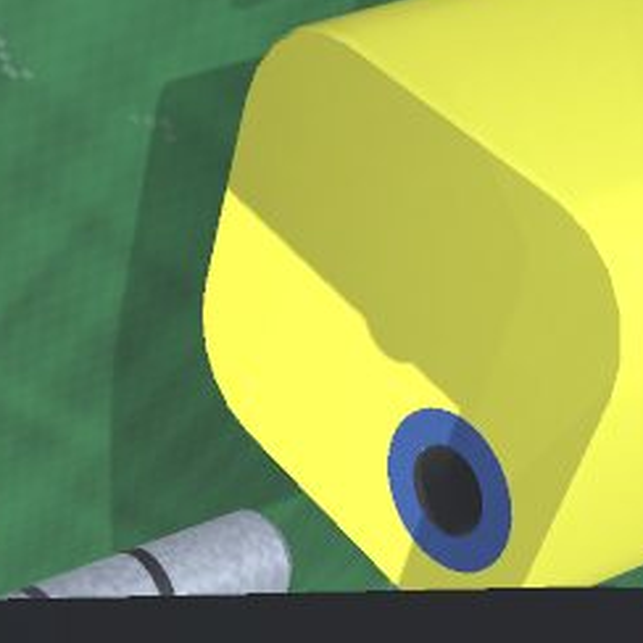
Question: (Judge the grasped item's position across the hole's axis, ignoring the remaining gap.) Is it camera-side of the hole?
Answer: Yes.

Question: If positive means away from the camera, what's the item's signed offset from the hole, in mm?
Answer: -1.0 mm

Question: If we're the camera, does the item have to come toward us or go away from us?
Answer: away from us
